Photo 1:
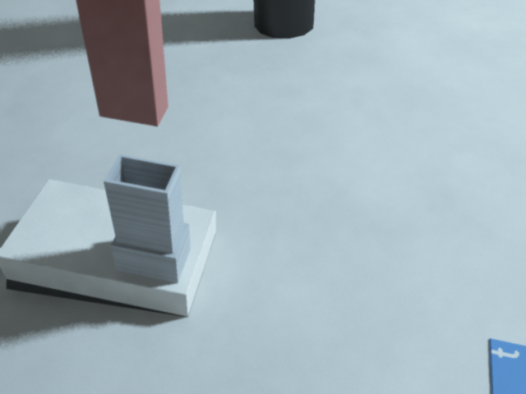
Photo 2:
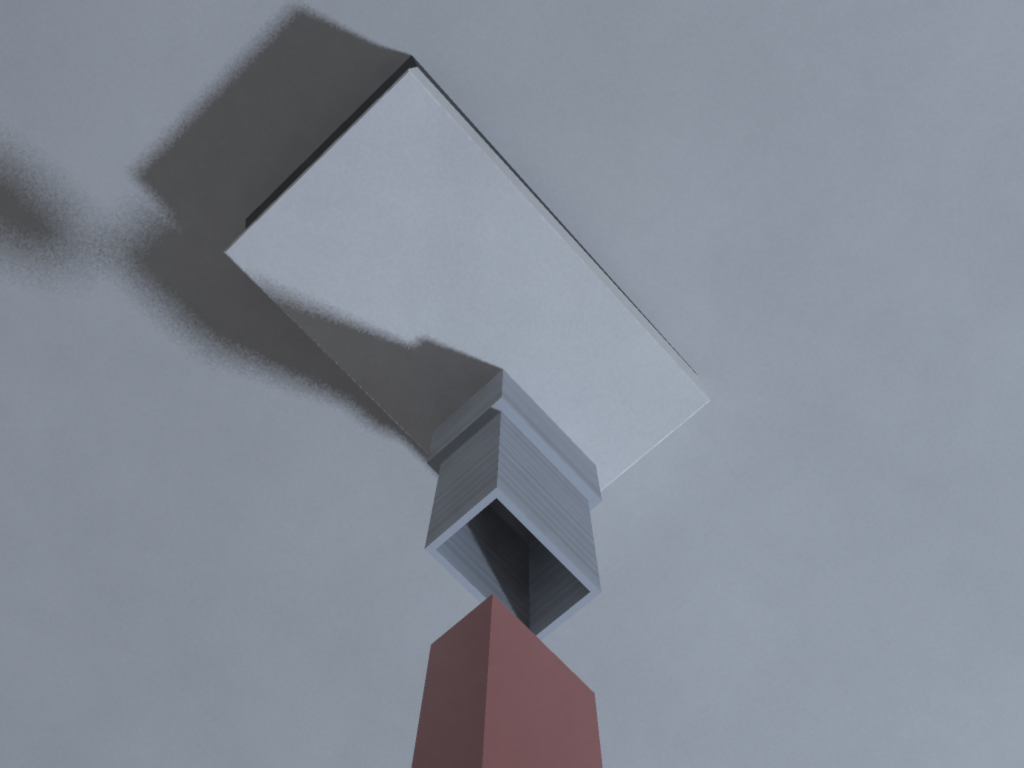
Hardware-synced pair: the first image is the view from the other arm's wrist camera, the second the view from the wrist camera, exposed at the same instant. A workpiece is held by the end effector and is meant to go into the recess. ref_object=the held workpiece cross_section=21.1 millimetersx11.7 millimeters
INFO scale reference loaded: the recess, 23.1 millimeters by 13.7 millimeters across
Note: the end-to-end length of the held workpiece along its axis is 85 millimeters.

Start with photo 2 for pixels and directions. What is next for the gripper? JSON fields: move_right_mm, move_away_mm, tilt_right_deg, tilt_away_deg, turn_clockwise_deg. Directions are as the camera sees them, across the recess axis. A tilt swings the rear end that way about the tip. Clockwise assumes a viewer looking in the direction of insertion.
{"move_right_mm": -0.2, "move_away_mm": 0.2, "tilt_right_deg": 0, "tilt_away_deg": 0, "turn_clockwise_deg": 0}
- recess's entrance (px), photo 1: (142, 173)
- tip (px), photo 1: (134, 113)
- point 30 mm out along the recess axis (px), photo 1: (134, 112)
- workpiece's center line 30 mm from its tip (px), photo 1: (123, 36)
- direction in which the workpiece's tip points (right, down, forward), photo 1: [-0.07, 0.69, 0.72]
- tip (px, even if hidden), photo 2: (513, 665)
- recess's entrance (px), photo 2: (513, 570)
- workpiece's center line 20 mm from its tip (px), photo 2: (511, 753)
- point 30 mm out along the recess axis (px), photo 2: (512, 670)
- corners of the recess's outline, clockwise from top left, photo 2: (435, 549), (496, 497), (590, 591), (529, 640)
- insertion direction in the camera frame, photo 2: [0.01, -0.30, 0.95]
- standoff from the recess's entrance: 29.1 mm
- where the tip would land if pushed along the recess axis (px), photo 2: (514, 569)
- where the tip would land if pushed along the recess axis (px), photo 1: (142, 172)
